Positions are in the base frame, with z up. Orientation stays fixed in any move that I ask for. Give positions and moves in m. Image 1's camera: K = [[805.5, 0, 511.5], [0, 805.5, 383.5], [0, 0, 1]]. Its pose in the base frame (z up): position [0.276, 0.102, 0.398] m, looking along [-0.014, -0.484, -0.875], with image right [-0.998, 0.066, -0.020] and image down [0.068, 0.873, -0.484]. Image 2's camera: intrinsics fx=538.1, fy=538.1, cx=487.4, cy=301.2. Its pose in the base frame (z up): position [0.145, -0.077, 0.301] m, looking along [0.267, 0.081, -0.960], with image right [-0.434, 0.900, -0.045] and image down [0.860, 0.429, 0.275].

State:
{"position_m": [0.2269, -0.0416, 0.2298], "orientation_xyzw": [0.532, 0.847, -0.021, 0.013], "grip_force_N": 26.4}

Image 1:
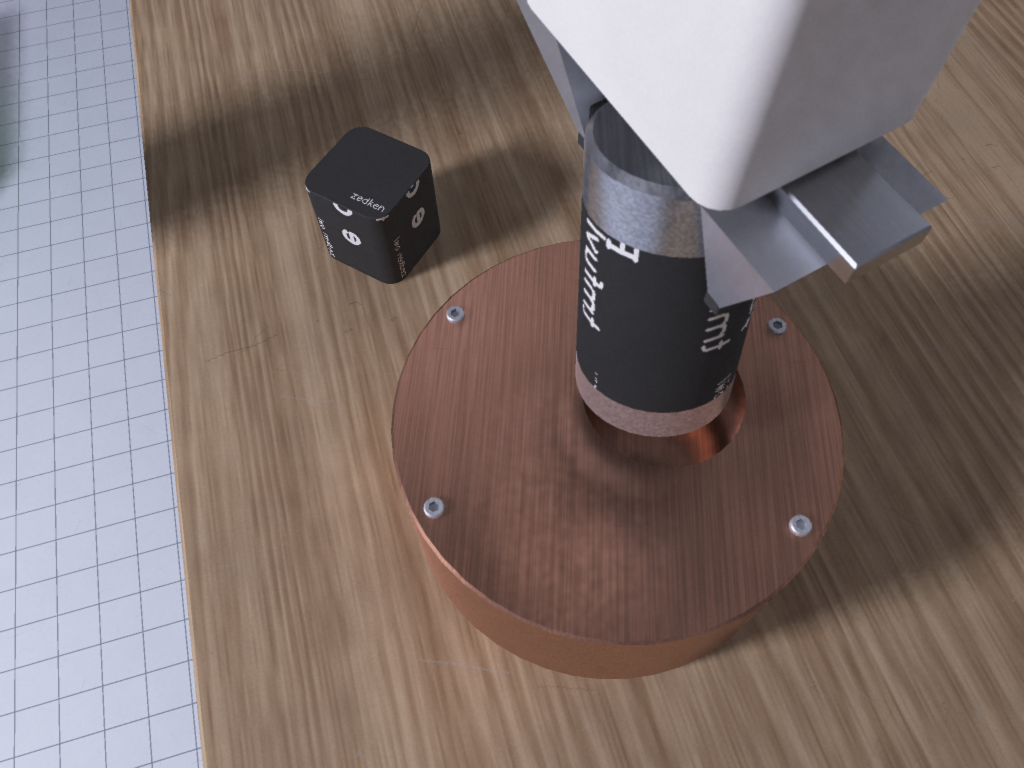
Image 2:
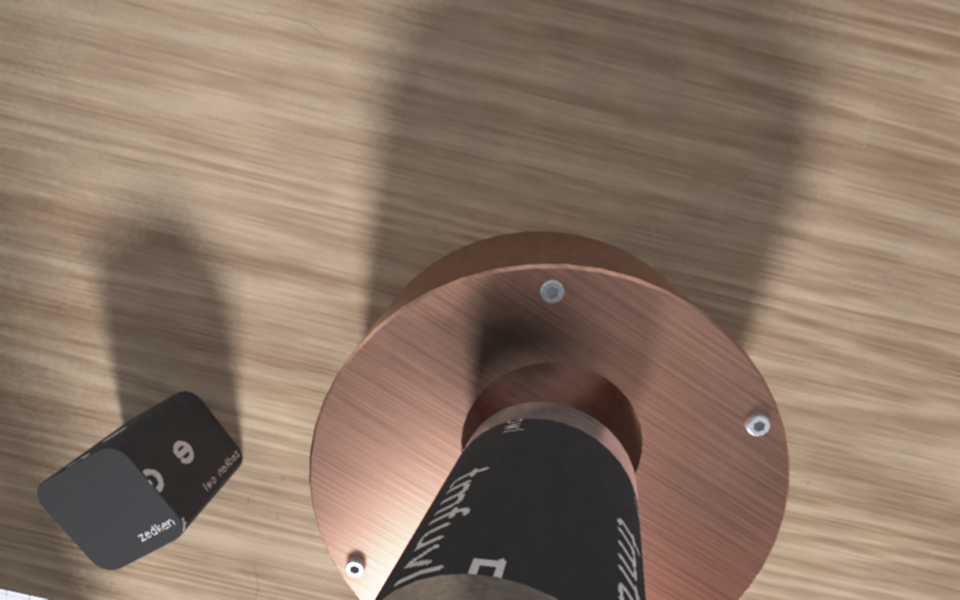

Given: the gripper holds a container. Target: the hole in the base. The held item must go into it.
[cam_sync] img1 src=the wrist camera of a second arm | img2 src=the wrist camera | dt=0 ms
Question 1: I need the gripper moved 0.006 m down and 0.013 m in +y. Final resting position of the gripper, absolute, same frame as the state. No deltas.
[0.2269, -0.0286, 0.2238]
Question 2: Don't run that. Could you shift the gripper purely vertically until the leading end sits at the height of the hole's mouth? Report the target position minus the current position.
[0.0000, 0.0000, -0.0112]
